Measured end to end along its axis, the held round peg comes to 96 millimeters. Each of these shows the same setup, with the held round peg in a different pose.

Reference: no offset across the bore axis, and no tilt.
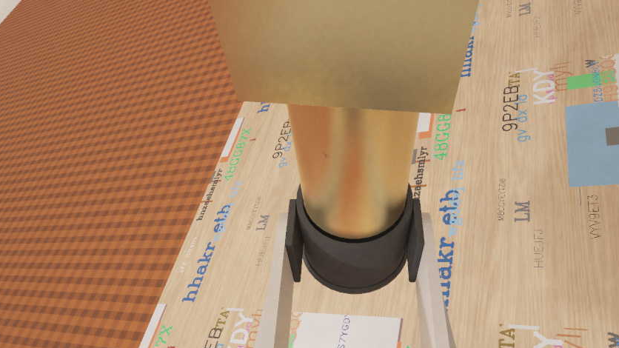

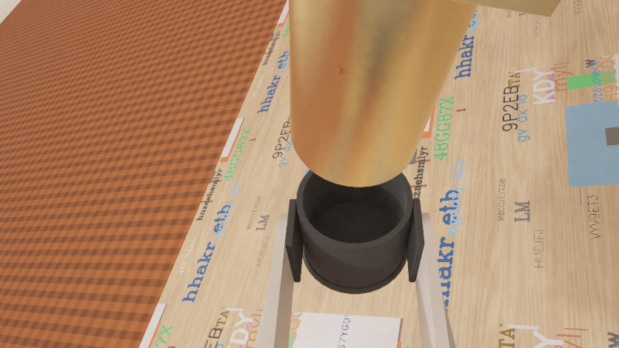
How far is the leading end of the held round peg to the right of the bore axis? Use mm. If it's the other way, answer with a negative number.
0

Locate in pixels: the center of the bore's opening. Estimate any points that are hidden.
(354, 197)

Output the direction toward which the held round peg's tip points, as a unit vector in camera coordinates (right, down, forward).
[-0.12, 0.44, 0.89]

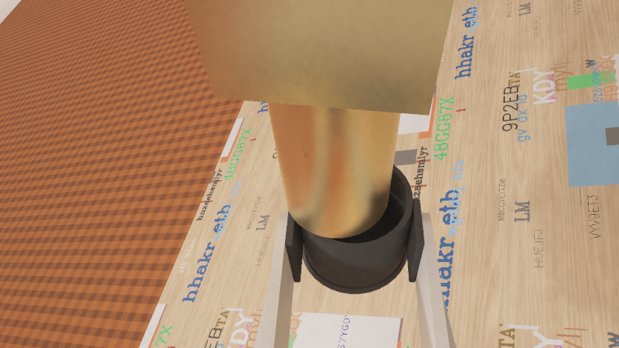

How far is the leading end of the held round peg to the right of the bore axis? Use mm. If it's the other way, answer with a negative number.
-5

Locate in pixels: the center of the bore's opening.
(354, 197)

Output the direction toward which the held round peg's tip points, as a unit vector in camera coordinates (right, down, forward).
[-0.02, 0.55, 0.84]

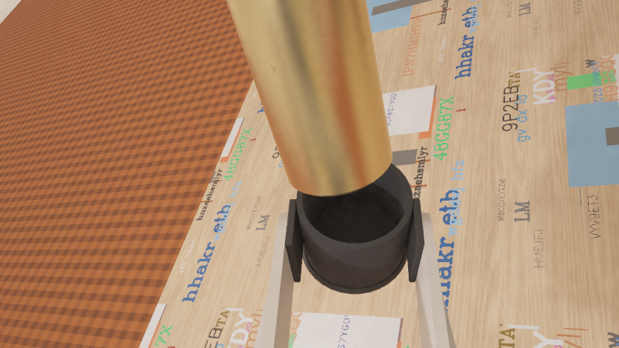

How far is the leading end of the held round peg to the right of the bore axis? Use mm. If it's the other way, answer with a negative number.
-4

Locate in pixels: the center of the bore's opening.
(354, 197)

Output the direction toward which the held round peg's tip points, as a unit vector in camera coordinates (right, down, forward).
[0.19, 0.78, 0.60]

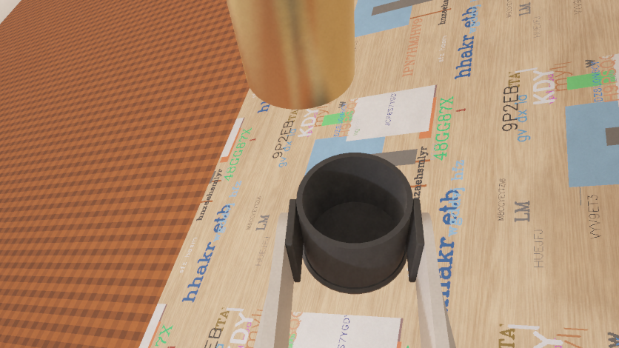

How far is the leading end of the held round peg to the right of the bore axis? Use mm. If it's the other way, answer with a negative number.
-13

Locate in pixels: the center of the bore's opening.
(354, 197)

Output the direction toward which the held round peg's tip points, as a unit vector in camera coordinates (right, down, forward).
[0.00, 0.55, 0.84]

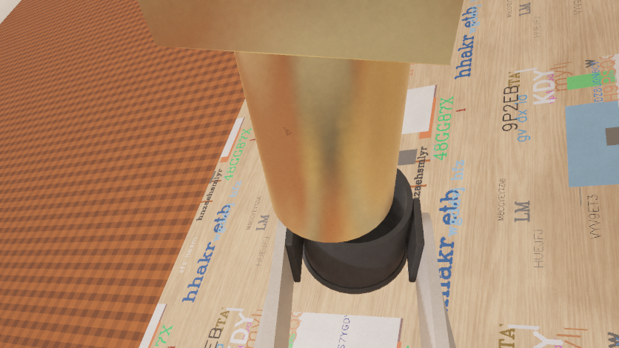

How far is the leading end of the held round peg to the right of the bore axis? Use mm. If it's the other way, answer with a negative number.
-6

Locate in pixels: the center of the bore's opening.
(354, 197)

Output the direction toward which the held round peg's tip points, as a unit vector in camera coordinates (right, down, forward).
[-0.01, 0.57, 0.82]

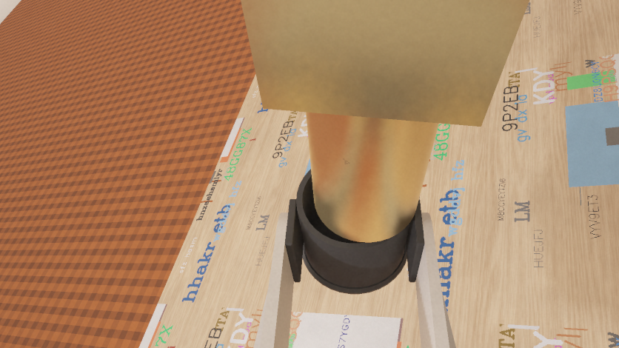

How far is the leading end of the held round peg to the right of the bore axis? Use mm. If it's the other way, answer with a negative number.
+3

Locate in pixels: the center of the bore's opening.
(354, 197)

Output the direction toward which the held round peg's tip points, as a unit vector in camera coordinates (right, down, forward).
[-0.02, 0.53, 0.85]

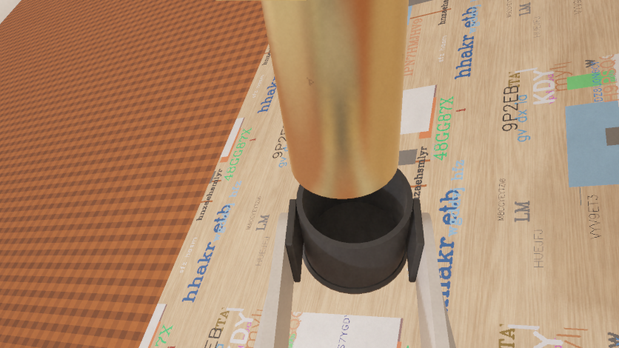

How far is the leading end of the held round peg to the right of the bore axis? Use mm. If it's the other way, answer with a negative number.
-3

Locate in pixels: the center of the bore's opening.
(354, 197)

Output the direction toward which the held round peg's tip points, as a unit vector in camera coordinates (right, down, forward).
[0.03, 0.66, 0.75]
